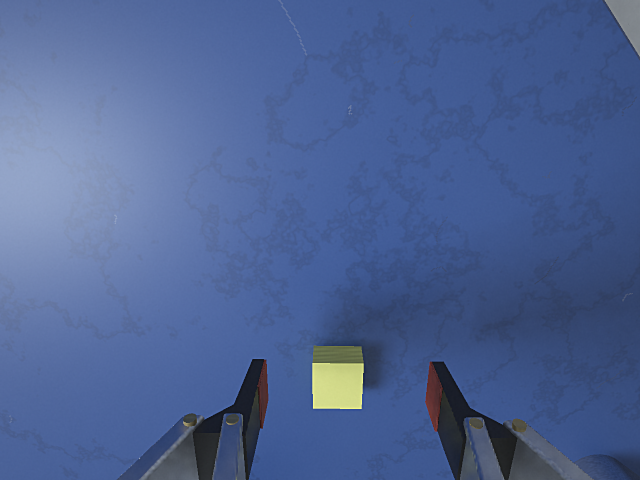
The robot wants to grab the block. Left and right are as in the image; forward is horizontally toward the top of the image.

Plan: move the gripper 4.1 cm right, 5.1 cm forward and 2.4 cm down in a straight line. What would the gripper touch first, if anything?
Nothing
